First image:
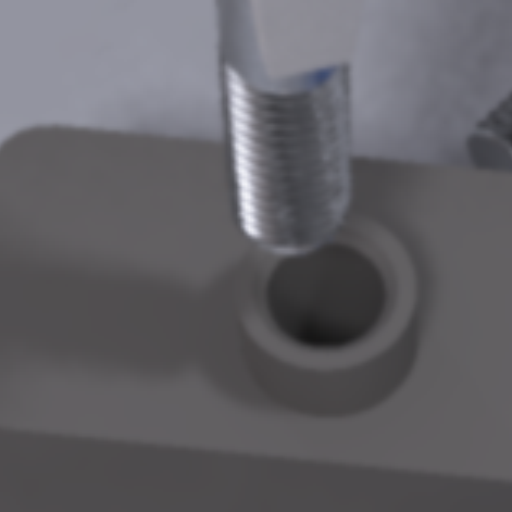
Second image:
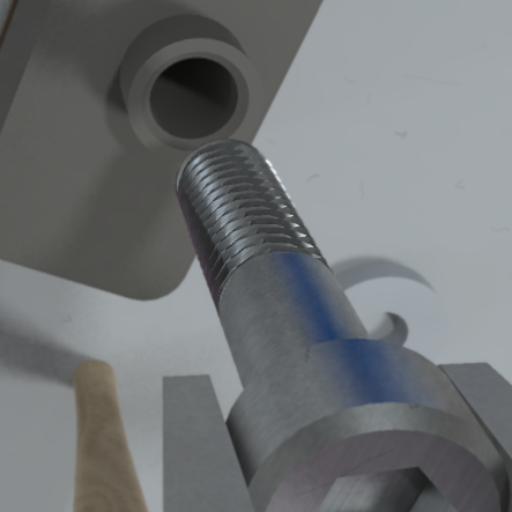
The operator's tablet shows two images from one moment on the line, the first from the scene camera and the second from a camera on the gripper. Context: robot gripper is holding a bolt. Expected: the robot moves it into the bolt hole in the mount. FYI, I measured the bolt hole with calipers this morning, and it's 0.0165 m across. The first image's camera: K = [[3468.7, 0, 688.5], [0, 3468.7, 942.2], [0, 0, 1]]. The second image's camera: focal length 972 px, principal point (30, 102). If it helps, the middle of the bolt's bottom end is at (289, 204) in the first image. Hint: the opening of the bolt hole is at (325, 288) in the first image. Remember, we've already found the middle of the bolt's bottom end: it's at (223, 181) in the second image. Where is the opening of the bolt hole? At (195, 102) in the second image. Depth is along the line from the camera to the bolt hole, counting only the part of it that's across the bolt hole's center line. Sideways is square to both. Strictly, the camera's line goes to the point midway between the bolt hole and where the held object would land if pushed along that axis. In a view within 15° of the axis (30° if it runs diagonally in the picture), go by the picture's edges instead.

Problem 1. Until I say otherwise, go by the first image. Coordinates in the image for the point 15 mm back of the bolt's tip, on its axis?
(287, 139)

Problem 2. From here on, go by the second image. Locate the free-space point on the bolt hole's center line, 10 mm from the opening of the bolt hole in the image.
(205, 124)

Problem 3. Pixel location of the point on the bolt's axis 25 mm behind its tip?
(258, 258)

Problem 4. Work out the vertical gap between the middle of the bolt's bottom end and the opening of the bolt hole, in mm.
24.2

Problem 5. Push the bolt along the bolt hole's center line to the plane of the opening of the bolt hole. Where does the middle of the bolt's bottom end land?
(196, 120)

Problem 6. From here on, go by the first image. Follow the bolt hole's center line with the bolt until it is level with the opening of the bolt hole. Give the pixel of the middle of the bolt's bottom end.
(300, 297)

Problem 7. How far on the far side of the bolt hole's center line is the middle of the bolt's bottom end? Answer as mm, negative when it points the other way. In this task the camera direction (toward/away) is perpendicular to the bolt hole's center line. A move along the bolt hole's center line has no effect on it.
-1.0

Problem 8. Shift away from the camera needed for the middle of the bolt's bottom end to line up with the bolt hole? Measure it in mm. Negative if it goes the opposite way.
1.0

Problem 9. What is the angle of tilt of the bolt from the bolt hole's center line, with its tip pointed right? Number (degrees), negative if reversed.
-2
